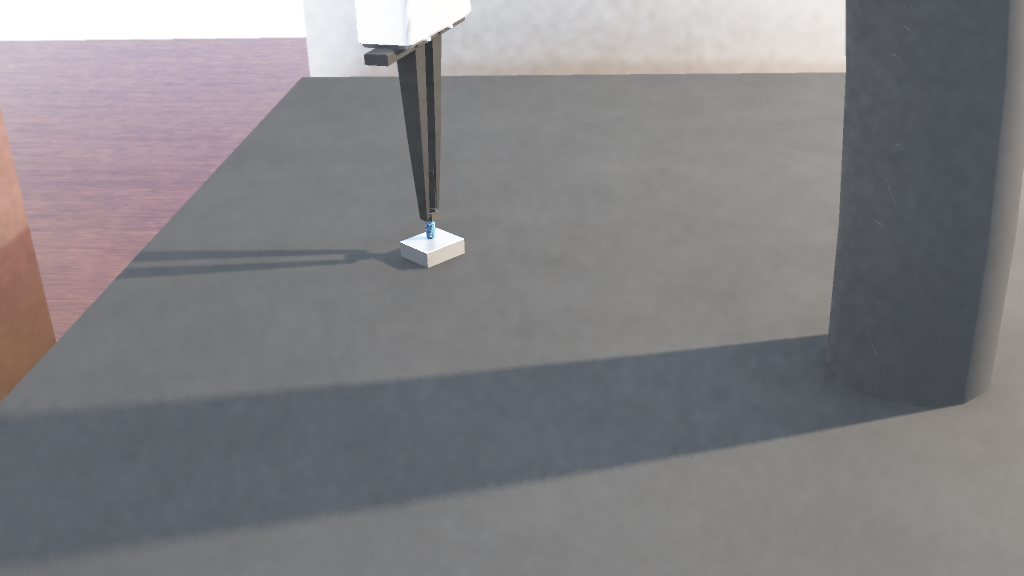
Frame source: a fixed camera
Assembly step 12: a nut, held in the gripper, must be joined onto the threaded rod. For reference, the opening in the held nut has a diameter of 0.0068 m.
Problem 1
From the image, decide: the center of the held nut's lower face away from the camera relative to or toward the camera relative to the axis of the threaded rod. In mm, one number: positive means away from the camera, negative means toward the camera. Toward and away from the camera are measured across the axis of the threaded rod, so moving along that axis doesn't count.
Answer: -0.1
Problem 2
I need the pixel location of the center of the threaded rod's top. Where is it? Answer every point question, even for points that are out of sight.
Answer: (430, 222)
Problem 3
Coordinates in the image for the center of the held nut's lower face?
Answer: (430, 218)
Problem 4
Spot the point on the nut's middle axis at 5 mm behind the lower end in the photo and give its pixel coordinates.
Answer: (429, 211)
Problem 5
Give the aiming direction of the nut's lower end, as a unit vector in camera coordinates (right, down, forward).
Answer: [0.03, 0.90, 0.43]
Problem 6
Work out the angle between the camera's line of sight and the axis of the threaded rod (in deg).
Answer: 68.0°
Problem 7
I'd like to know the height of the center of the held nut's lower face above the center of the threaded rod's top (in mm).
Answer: 2.3 mm
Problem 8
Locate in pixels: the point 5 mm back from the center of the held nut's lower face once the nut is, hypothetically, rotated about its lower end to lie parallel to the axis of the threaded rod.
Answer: (429, 211)
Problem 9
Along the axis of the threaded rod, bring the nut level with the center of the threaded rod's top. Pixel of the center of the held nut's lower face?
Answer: (430, 222)
